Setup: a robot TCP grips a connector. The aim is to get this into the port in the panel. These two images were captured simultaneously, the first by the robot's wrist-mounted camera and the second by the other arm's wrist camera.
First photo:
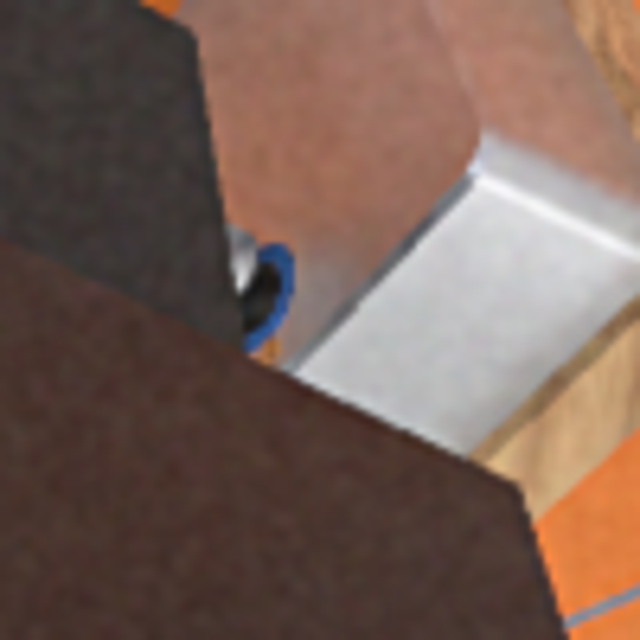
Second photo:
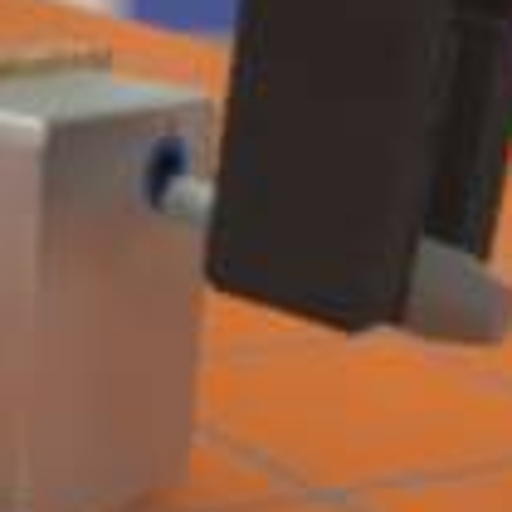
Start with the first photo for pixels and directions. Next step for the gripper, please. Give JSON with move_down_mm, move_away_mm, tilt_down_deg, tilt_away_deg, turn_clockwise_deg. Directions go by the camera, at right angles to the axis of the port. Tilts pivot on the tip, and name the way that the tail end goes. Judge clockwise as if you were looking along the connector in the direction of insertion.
{"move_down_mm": 1.4, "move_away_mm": -2.1, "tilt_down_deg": 3, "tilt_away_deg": -7, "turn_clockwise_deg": 0}
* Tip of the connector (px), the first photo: [246, 272]
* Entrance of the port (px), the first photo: [258, 297]
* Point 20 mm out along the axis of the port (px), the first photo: [36, 201]
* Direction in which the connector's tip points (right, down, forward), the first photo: [0.87, 0.45, 0.21]
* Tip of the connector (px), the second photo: [169, 195]
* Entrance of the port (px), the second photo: [166, 172]
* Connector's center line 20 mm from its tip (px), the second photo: [317, 249]
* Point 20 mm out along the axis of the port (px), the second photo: [316, 205]
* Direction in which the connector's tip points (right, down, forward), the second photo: [-0.85, -0.37, 0.37]
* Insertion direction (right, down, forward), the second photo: [-0.85, -0.26, 0.45]
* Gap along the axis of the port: 0.6 mm
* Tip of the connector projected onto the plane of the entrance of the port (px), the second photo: [164, 194]
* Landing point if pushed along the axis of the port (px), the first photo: [252, 275]
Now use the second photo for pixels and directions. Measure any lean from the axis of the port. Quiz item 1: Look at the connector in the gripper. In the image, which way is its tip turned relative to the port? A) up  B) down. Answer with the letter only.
A
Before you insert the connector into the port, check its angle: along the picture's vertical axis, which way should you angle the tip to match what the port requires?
Down
